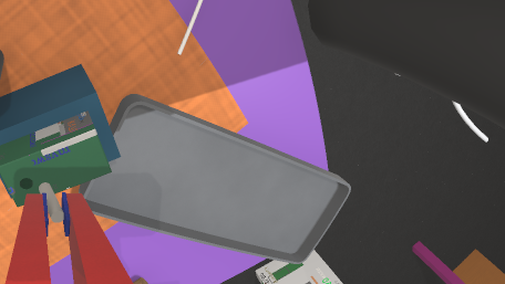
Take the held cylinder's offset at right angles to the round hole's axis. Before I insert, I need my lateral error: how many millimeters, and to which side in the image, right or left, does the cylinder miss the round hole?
9 mm, right

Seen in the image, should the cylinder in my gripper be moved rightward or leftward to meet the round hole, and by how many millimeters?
Leftward, 9 mm

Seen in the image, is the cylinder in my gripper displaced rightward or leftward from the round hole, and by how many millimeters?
Rightward, 9 mm

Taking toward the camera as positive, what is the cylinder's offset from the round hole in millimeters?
3 mm

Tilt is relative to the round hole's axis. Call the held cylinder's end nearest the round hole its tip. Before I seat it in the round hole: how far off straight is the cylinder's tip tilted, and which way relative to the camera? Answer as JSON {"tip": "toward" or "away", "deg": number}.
{"tip": "away", "deg": 4}

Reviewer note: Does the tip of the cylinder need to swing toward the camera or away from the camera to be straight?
The tip needs to swing 4° toward the camera.

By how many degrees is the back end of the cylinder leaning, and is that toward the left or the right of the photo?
9°, toward the right.

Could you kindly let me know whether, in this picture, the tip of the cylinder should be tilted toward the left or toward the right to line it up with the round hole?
The tip should be tilted toward the right.
